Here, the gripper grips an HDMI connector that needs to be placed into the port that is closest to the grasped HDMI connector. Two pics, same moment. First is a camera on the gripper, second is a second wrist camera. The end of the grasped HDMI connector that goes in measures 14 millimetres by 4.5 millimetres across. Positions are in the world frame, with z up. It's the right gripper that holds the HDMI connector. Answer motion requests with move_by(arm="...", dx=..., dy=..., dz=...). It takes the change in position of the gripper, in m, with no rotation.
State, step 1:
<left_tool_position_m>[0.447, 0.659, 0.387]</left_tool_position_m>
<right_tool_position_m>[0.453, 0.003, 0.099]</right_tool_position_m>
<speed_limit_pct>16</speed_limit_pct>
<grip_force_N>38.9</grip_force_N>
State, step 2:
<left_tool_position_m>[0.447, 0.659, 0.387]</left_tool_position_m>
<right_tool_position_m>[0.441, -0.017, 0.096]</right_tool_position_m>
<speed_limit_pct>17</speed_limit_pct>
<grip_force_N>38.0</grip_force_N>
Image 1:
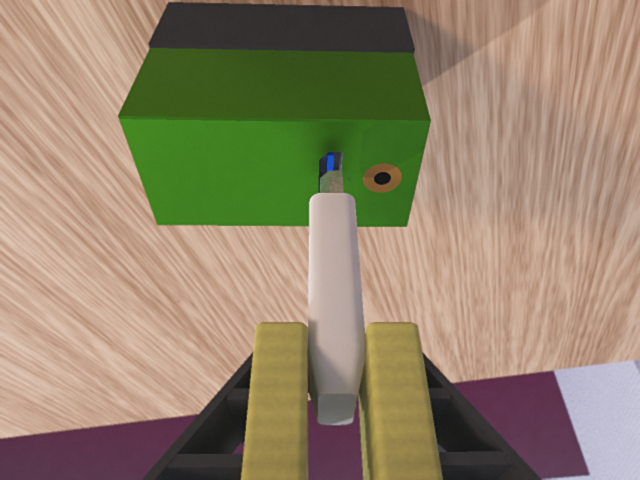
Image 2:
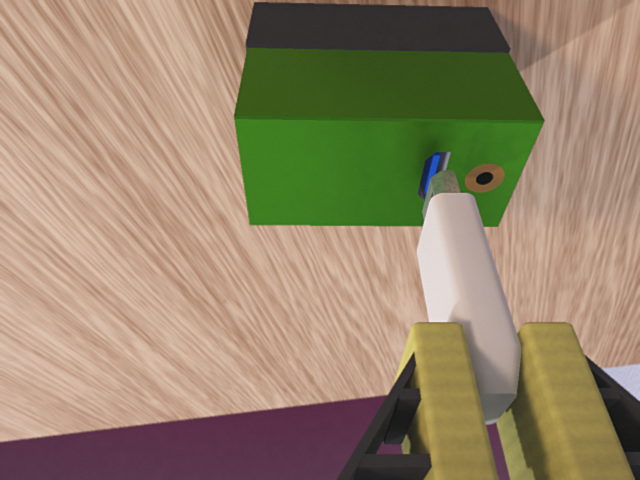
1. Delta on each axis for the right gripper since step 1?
[-0.012, -0.020, -0.003]
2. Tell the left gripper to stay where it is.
move_by(arm="left", dx=0.000, dy=0.000, dz=0.000)
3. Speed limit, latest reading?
17%
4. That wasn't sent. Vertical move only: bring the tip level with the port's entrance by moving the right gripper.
move_by(arm="right", dx=0.000, dy=0.000, dz=-0.005)
